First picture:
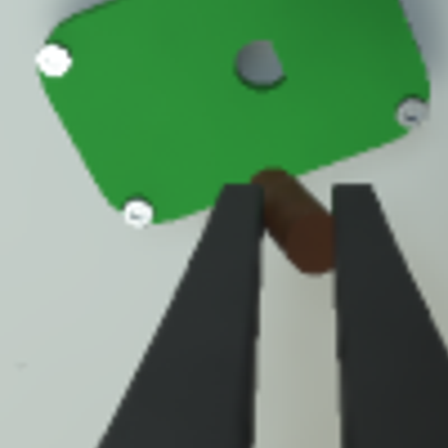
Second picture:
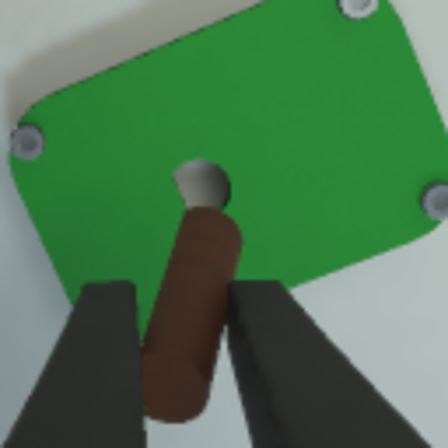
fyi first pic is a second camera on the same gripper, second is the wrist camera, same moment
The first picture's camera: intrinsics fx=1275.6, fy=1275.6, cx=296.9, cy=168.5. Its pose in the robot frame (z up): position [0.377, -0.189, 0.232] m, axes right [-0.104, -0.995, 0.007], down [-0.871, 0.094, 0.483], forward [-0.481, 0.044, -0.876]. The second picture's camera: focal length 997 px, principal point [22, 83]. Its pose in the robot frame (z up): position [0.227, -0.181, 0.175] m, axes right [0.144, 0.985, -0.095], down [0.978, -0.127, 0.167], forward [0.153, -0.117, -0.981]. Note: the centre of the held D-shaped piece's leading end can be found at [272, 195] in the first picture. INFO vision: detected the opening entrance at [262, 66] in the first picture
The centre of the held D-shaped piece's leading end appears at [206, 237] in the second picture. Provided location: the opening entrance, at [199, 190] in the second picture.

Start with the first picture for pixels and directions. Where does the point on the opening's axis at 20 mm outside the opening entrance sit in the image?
[260, 111]
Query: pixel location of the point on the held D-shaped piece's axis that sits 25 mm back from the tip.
[309, 235]
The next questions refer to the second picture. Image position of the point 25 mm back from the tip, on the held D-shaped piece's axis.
[171, 361]
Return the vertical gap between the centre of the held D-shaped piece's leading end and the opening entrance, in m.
0.041 m
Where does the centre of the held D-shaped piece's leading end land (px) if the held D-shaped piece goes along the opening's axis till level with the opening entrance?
[185, 161]
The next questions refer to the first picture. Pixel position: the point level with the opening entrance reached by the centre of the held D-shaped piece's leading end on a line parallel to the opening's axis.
[274, 90]
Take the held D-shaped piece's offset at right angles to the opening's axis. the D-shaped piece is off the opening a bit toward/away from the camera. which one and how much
away, 5 mm
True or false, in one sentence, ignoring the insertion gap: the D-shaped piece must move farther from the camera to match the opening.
False, it must not move farther from the camera.
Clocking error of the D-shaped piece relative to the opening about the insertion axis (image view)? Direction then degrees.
CW 22.3 deg
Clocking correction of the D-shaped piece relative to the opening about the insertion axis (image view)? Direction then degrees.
CCW 22.3 deg
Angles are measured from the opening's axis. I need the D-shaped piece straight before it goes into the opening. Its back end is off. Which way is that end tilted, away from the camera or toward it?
Toward the camera.
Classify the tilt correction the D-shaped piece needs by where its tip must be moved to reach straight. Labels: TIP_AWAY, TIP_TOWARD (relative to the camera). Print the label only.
TIP_TOWARD
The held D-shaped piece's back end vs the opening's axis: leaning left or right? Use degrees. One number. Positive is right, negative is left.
12.9
